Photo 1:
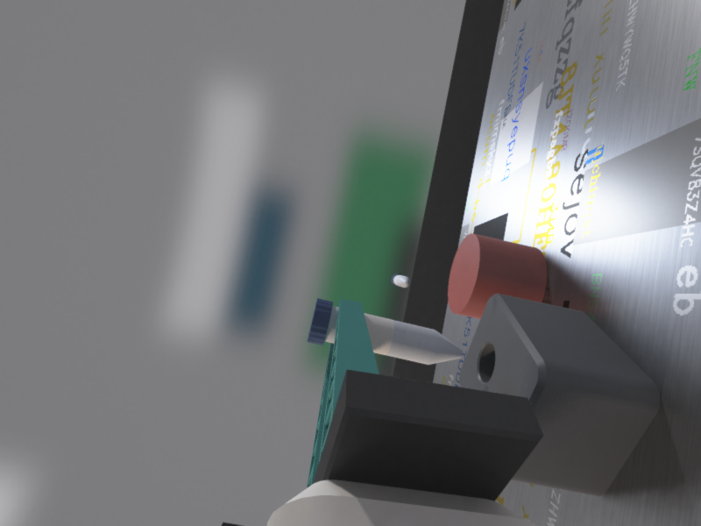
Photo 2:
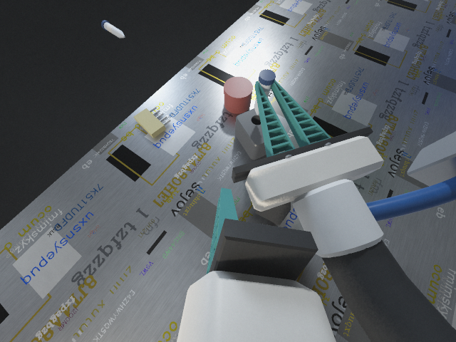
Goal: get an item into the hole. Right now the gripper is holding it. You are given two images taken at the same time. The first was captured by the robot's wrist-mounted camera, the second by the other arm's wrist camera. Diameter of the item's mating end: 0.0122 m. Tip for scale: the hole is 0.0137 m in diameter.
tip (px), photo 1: (461, 353)
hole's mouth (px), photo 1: (485, 362)
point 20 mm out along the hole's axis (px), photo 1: (430, 351)
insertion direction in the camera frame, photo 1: [0.98, 0.21, 0.06]
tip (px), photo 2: (257, 114)
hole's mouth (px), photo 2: (257, 120)
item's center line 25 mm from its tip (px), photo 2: (261, 98)
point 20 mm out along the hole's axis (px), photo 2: (259, 108)
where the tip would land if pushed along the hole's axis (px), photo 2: (256, 118)
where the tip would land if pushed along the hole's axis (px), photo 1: (484, 358)
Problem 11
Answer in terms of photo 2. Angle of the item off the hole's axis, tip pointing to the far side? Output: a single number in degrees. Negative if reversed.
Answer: -1
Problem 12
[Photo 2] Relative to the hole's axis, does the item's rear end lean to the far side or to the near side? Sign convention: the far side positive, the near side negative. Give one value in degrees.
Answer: 1
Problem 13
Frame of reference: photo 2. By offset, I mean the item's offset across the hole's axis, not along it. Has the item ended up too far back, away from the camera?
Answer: Yes
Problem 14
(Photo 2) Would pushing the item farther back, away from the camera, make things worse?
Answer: Yes
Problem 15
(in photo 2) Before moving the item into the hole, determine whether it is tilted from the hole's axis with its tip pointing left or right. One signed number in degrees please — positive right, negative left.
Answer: -1
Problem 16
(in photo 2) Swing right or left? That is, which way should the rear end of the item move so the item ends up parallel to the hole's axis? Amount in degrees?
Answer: 1 degree left
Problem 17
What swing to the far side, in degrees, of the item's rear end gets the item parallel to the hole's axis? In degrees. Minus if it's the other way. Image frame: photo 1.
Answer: 1
